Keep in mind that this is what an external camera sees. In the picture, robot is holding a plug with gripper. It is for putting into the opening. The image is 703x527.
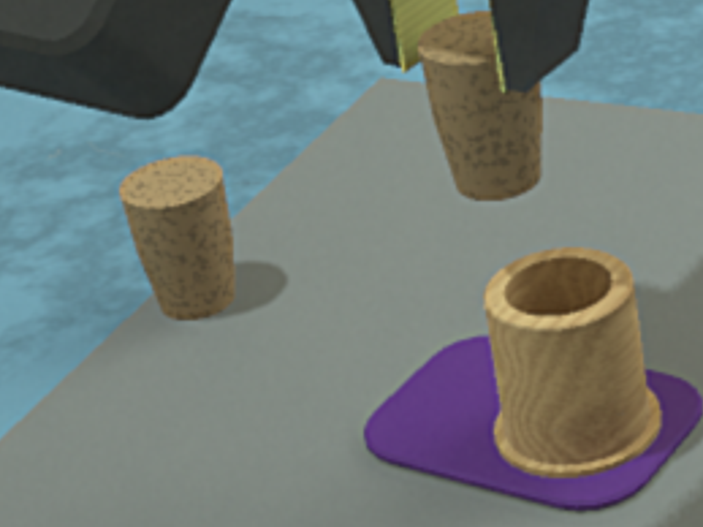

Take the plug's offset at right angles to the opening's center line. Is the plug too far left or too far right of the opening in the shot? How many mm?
Left, 7.9 mm
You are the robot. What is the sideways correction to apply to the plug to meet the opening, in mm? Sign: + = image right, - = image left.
+7.9 mm
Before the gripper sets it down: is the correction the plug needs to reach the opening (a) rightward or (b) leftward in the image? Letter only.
a
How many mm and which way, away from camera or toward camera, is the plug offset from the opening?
9.3 mm away from the camera.
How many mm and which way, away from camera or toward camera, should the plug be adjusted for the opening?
9.3 mm toward the camera.
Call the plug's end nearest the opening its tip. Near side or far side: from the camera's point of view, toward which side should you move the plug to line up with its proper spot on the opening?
Near side
